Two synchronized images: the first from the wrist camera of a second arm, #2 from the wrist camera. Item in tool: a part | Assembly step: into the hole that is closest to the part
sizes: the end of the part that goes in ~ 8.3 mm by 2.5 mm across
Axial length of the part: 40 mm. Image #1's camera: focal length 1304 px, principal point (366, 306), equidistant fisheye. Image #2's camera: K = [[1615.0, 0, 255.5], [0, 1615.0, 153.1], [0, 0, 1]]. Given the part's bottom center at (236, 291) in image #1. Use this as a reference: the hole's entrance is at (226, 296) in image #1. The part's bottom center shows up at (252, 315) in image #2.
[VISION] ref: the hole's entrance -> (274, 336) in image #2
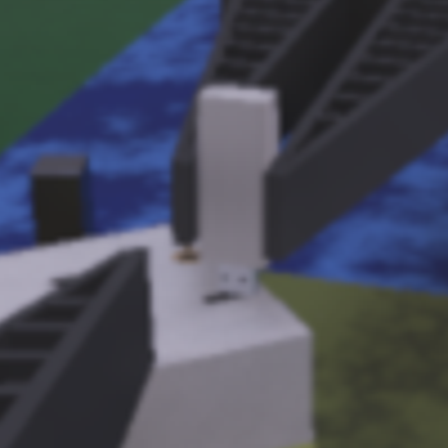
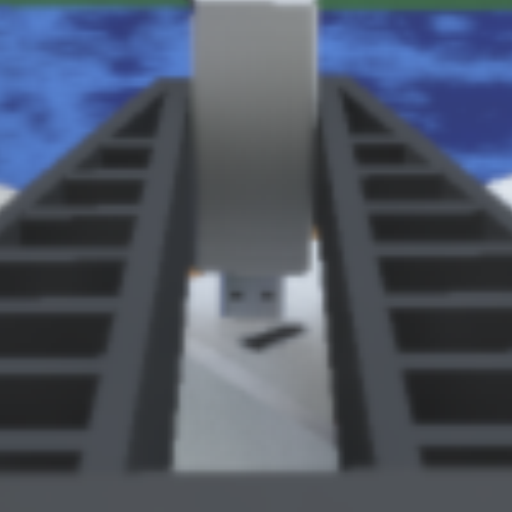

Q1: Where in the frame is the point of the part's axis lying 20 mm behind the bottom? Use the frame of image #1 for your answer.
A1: (237, 196)
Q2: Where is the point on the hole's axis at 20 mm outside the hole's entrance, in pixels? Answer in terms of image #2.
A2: (282, 181)
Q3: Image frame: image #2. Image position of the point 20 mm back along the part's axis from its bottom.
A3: (253, 161)
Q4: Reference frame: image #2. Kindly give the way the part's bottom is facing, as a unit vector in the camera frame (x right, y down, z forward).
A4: [-0.01, 0.92, 0.38]
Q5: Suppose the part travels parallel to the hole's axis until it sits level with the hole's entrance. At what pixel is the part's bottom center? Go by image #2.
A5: (251, 329)
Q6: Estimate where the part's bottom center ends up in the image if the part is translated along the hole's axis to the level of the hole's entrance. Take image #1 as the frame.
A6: (237, 300)
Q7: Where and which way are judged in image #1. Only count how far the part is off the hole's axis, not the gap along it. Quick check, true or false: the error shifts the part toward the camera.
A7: True
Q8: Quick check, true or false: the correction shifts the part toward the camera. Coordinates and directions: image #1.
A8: False
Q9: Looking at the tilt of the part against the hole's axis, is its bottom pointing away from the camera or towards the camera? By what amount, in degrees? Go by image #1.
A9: 1 degree towards
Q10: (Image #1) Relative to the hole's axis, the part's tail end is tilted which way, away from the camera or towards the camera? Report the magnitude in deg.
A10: 1 degree away
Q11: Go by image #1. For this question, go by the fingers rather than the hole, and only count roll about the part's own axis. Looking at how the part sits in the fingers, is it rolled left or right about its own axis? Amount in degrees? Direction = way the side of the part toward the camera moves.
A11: Hard to tell from this view: somewhere between 10 degrees left and 21 degrees right. A closer look or another angle would help.
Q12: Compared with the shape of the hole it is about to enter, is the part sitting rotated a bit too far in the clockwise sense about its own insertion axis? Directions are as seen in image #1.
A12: Yes
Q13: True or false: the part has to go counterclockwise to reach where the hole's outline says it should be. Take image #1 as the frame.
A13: True.
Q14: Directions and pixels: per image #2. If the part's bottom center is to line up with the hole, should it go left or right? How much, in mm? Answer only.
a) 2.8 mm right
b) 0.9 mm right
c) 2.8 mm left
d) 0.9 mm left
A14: a
